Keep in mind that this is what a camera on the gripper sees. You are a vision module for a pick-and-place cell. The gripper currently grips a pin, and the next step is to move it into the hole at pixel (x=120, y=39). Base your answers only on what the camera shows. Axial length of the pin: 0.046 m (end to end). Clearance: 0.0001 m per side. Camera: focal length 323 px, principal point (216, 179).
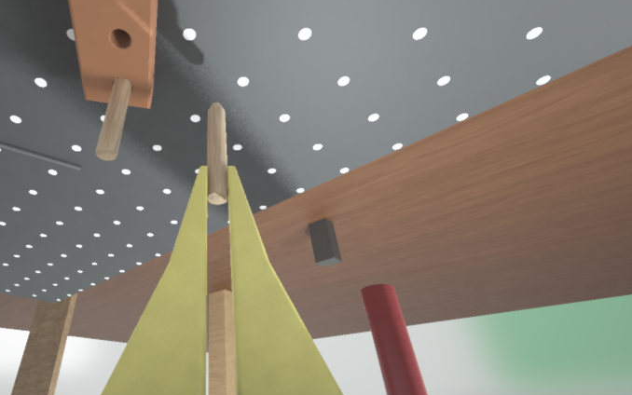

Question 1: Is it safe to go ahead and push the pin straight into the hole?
No. Tilt the pin's rear end 2° away from the viewer, pivoting on its leading end. Move the pin 38.2 mm to the left and 20.2 mm toward the viewer. Then guide it straight in.
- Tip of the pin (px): (216, 105)
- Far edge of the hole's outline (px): (120, 48)
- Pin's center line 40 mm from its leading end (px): (217, 183)
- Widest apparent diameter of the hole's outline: 23 px
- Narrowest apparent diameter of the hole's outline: 17 px
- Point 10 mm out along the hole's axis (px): (115, 56)
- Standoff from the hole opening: 3.9 mm
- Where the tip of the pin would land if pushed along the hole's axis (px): (216, 99)
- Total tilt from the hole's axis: 3°
